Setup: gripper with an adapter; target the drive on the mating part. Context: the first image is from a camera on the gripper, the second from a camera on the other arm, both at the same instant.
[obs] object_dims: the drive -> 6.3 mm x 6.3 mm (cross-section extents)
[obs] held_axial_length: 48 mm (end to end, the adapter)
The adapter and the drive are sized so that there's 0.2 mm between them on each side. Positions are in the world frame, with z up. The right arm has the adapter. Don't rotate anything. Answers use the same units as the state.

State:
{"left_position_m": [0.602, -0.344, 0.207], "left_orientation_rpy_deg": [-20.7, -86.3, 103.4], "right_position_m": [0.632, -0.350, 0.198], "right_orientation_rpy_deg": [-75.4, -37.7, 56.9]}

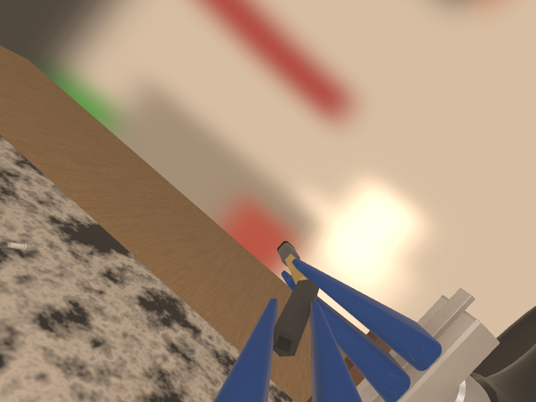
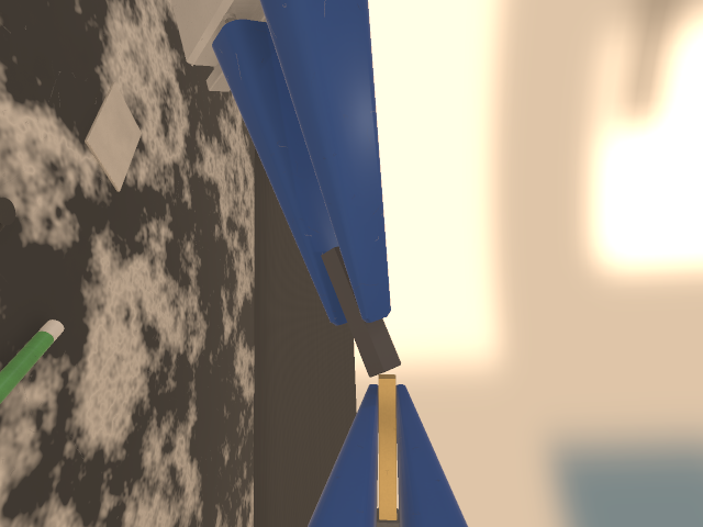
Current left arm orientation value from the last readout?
[-20.7, -86.3, 103.4]
